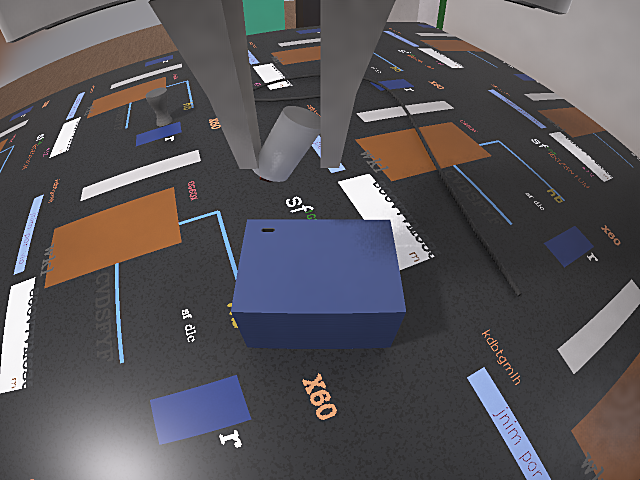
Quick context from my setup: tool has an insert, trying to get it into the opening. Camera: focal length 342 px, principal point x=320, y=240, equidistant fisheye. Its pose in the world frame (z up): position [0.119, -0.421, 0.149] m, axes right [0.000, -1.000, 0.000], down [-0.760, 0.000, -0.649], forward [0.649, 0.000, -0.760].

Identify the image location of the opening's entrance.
x=268, y=229
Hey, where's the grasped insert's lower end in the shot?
x=265, y=180
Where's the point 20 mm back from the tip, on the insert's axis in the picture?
x=284, y=149
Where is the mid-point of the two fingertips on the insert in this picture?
x=290, y=158
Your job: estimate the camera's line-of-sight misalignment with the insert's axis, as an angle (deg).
39 degrees
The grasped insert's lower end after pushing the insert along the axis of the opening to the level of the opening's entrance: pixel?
x=272, y=231
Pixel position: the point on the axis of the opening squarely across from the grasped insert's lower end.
x=259, y=179
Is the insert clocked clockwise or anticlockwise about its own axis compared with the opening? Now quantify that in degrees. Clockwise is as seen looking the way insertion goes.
Can't tell exactly from this view: probably between 9 degrees clockwise and 20 degrees anticlockwise. A closer look or another angle would help.
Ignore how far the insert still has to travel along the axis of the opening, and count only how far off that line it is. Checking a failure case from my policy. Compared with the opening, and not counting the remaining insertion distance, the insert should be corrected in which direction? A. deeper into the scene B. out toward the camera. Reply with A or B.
A
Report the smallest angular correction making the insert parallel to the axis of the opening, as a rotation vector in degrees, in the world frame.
[-27, 13, 0]
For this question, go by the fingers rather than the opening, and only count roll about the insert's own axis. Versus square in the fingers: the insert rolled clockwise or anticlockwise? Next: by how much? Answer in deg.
Can't tell exactly from this view: probably between 21 degrees clockwise and 8 degrees anticlockwise. I'd look again from closer, or from another side.
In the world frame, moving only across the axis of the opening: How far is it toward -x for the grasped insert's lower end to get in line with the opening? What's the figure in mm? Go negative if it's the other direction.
-0.7
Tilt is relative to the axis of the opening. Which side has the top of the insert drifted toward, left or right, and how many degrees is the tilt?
Right, 23°
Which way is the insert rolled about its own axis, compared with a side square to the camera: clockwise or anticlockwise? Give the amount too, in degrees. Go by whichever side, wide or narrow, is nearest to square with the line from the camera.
Hard to tell from this view: probably between 7 degrees anticlockwise and 35 degrees anticlockwise. A closer look or another angle would help.
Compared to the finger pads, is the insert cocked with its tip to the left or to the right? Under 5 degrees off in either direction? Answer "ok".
Left
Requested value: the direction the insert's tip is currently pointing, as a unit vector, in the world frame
[0.22, 0.45, -0.87]
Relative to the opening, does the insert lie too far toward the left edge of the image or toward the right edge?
It lies too far toward the right edge.
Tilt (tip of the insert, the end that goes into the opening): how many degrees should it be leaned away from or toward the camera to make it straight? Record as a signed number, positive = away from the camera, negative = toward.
-20°
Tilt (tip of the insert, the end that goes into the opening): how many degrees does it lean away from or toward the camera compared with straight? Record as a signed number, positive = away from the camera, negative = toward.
20°
